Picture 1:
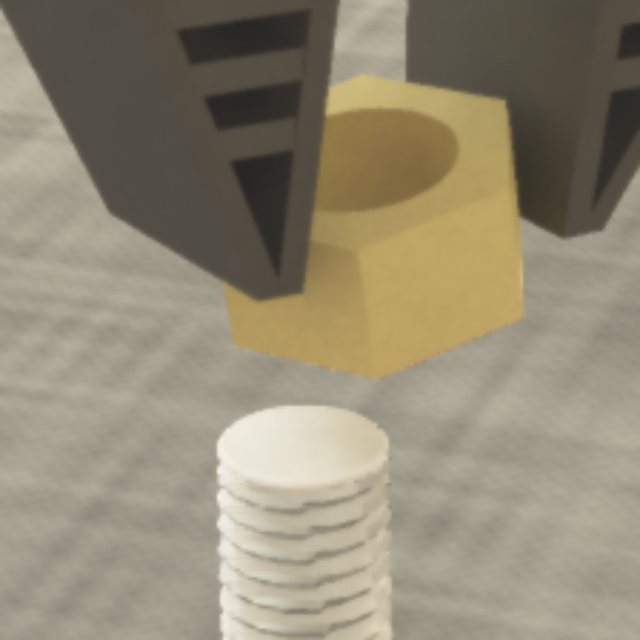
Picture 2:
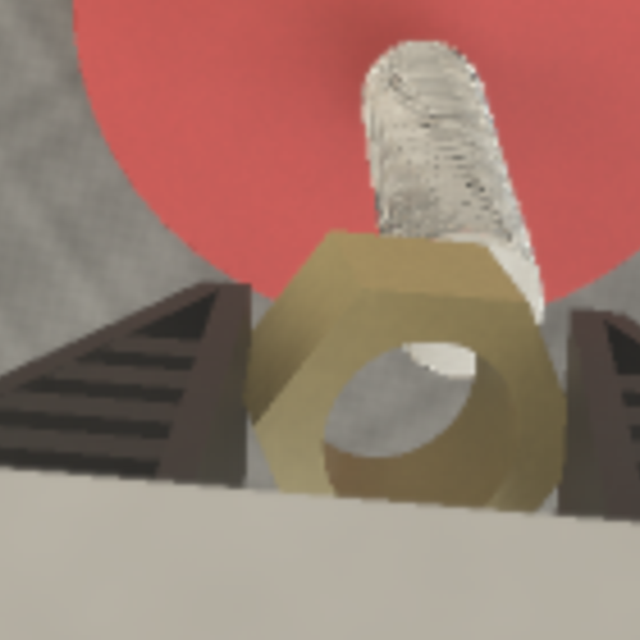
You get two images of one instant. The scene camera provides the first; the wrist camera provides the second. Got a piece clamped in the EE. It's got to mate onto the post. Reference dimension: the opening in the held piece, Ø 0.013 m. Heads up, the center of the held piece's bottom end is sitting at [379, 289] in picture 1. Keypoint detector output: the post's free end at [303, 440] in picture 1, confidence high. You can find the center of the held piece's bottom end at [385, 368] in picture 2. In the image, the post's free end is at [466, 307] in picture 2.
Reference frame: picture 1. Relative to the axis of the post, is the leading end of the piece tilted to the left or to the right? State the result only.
Right
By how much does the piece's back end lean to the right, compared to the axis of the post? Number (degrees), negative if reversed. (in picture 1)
-7
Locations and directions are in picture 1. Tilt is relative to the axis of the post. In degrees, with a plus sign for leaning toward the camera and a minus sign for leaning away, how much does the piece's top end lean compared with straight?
+8°
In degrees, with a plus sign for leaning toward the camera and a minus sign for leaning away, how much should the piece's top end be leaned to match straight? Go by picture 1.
-8°
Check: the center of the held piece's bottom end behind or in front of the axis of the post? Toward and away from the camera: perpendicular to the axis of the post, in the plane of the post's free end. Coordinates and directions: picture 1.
Behind
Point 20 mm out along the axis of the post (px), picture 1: [298, 165]
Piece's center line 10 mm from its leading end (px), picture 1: [361, 161]
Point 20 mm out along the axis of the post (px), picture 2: [496, 452]
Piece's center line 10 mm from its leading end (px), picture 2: [421, 437]
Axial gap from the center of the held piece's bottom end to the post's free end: 9 mm
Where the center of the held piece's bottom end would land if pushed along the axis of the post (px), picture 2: [378, 306]
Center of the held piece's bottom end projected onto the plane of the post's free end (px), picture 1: [380, 414]
